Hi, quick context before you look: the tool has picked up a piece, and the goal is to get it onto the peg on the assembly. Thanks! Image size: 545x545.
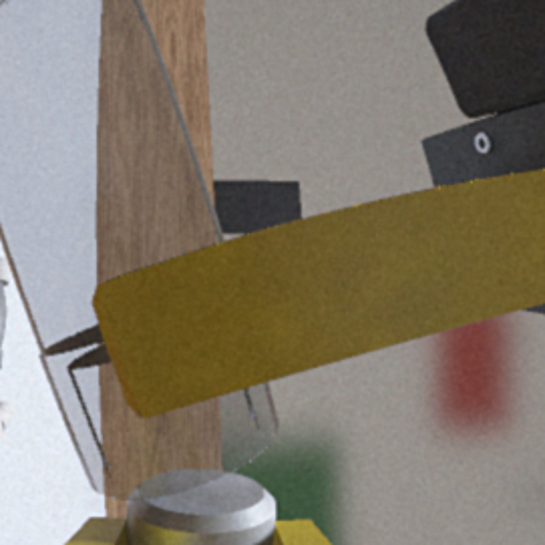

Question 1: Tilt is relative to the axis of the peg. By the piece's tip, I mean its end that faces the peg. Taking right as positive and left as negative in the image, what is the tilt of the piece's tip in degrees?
18°

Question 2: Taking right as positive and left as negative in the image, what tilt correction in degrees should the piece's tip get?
-18°

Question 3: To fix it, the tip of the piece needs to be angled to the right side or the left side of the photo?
It needs to be angled to the left side.

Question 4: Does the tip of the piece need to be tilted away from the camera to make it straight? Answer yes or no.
no

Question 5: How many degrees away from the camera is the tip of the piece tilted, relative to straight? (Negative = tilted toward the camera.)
6°

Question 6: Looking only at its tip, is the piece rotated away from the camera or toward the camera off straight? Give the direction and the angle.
Away from the camera, 6°

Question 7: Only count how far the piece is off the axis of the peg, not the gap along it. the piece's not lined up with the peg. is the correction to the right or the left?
to the right
